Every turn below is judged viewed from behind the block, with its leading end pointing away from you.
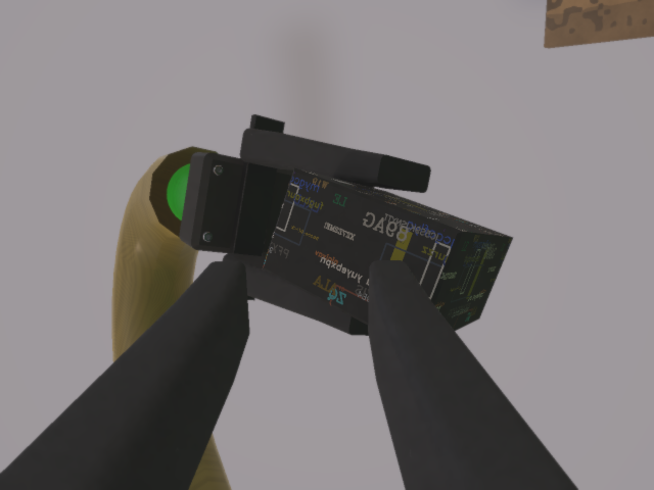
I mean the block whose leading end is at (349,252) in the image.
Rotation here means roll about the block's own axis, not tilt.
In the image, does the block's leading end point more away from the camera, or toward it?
Toward

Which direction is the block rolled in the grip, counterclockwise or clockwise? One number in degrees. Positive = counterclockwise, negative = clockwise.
10

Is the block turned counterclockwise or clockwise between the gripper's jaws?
Counterclockwise
